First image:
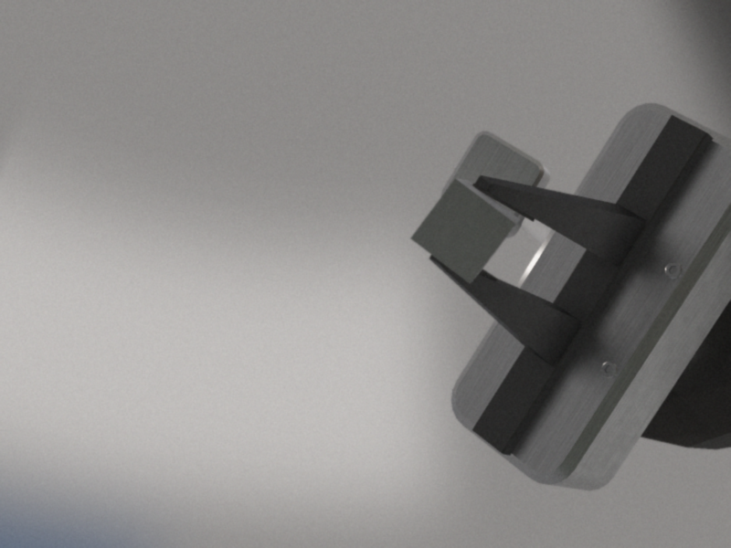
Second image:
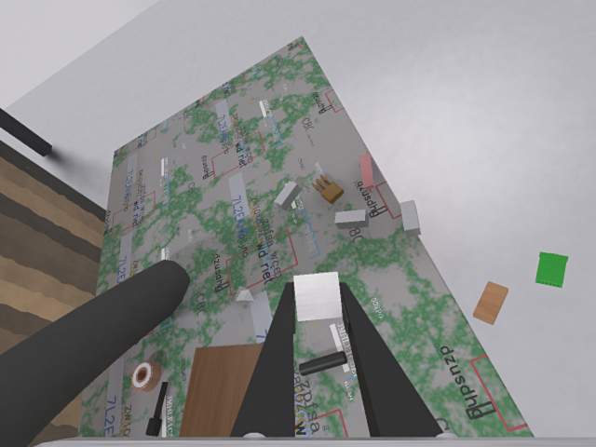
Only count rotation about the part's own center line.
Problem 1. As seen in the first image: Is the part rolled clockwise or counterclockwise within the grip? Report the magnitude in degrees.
Clockwise, 5 deg
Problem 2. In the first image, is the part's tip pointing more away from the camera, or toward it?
Toward
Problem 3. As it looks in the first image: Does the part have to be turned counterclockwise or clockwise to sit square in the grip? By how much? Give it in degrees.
Counterclockwise, 5 deg
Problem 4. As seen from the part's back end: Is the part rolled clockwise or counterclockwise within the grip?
Counterclockwise
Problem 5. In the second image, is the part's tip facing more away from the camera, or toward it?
Away
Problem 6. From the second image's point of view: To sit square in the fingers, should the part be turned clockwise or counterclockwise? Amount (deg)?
Clockwise, 5 deg
